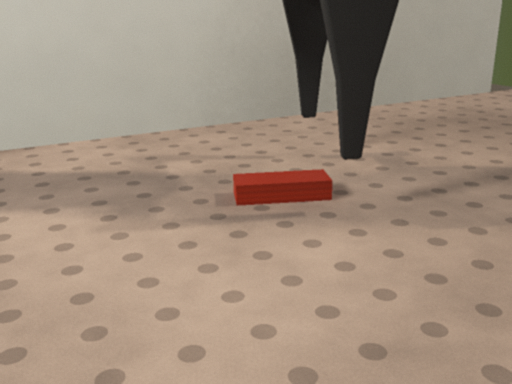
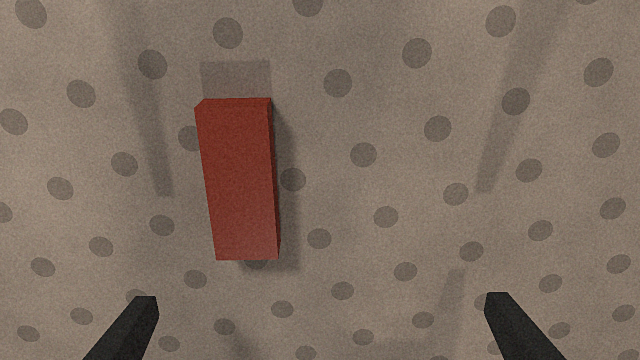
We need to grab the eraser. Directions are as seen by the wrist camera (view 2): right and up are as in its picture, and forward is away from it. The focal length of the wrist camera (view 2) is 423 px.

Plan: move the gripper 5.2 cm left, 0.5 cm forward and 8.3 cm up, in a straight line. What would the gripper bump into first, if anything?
The table

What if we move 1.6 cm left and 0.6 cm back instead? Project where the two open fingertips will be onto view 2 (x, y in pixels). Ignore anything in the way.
[101, 311] and [443, 307]

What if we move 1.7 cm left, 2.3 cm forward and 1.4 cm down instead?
[136, 324] and [419, 321]
